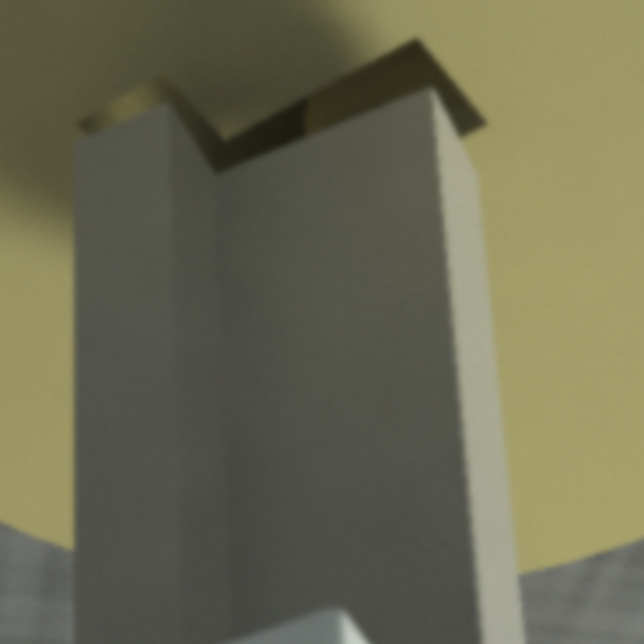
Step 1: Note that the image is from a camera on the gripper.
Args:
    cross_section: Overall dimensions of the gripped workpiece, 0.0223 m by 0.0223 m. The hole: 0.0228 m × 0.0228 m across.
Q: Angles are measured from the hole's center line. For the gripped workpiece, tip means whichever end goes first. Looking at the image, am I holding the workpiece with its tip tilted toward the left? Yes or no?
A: Yes
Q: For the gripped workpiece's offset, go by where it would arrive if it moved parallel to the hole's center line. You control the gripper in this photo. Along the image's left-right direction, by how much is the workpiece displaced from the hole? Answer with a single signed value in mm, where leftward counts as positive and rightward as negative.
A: +1 mm
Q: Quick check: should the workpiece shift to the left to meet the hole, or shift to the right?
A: It should shift to the right.
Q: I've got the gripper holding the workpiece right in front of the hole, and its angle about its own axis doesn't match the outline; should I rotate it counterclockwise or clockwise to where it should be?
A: Rotate it 11° counterclockwise.
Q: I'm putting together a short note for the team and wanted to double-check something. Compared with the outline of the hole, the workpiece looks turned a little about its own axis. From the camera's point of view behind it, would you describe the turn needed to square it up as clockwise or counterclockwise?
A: Counterclockwise
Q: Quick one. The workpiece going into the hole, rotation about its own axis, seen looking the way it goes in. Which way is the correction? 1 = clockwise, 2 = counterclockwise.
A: 2
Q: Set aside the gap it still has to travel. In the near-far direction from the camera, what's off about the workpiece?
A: It's too near the camera.
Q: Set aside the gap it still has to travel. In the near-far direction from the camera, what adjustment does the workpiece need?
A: Move it farther from the camera.
